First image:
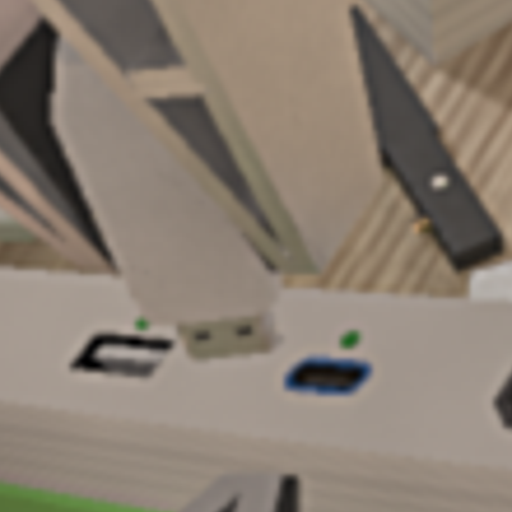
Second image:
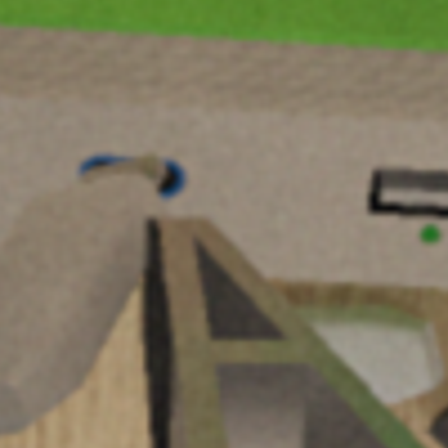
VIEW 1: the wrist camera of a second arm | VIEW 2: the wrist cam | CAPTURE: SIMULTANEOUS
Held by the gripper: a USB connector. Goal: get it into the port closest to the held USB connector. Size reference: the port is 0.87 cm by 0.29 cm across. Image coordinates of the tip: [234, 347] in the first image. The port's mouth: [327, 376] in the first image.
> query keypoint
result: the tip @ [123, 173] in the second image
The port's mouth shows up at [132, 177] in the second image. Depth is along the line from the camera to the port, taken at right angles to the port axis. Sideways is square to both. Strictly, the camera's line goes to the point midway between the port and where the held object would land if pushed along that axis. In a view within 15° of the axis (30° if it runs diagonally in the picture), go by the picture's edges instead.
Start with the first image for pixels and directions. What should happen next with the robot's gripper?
Tilt the USB connector's back end 10 degrees to the left and 16 degrees further from the camera, pivoting on its tip. Twist it 29 degrees clockwise, as seen from its back end. Move the USB connector 0.005 m to the right and 0.005 m further from the camera. Then guide it straight in.
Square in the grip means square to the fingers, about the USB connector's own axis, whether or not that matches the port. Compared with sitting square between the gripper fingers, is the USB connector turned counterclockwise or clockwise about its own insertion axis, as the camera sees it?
Counterclockwise
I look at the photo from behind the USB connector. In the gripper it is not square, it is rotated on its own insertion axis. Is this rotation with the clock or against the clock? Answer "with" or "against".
against
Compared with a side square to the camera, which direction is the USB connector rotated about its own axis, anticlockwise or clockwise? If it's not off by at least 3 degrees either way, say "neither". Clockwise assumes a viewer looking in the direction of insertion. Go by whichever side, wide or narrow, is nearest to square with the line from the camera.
Clockwise
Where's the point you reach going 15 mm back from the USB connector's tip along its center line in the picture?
[185, 228]
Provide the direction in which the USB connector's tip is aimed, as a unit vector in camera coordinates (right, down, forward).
[0.18, 0.71, 0.69]
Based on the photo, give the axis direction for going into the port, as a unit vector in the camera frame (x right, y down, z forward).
[0.44, 0.74, 0.50]
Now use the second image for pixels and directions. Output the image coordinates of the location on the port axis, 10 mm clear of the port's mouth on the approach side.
[136, 235]
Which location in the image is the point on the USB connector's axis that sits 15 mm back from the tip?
[68, 262]
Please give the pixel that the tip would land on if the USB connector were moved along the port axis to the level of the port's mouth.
[118, 110]
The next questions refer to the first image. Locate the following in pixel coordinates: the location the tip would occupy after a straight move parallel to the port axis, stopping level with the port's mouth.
[300, 436]
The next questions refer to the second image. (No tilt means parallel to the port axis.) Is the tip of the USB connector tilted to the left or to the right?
The tip is tilted to the right.
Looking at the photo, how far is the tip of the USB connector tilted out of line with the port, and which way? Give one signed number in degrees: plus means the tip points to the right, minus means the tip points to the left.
19°
